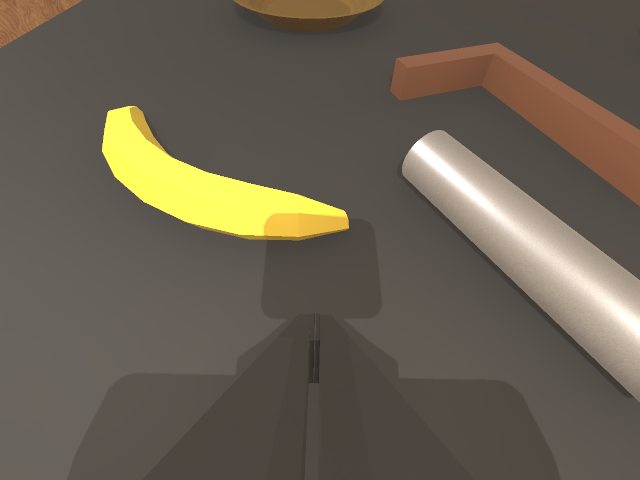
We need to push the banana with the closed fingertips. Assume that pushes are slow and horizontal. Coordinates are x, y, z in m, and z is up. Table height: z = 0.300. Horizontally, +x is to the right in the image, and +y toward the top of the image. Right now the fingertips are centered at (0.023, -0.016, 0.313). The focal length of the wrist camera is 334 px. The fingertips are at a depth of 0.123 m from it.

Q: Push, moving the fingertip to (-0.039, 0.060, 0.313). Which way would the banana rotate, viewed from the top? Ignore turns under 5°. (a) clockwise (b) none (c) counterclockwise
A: c

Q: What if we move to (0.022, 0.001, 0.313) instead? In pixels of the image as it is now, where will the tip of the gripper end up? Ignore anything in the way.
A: (312, 292)

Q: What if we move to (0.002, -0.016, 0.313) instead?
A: (258, 332)
